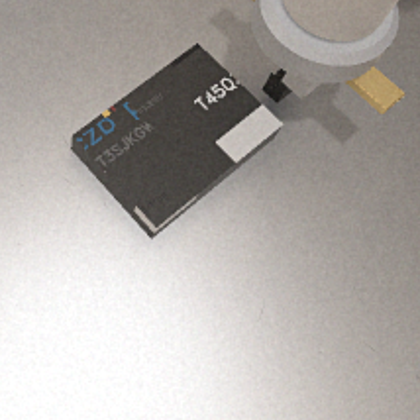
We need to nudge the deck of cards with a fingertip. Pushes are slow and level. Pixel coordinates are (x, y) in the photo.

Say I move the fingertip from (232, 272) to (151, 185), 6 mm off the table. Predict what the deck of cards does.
It slides, and turns clockwise by about 20° (seen from above).
